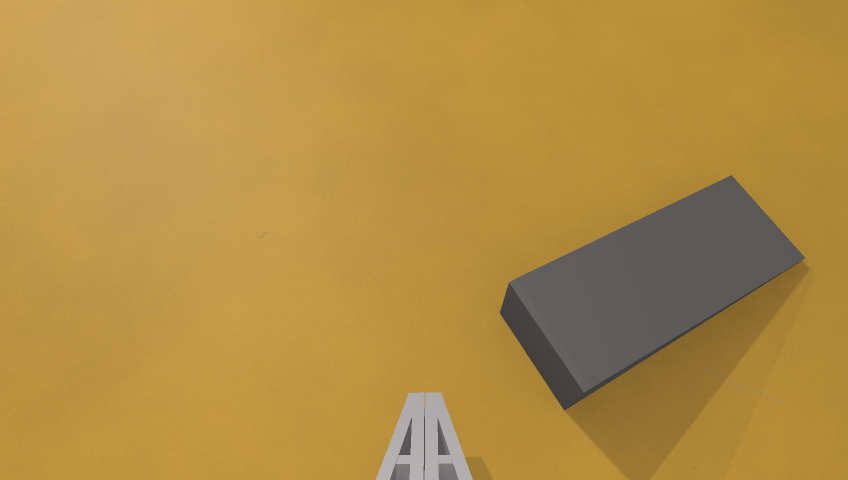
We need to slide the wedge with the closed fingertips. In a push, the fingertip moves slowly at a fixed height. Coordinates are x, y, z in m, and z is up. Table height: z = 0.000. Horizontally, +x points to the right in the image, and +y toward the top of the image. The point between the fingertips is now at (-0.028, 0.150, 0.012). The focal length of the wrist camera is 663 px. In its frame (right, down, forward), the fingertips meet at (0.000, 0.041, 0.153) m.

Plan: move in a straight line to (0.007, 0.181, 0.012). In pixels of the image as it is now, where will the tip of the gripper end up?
(565, 287)

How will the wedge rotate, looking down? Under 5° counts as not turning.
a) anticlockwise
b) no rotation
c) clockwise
c
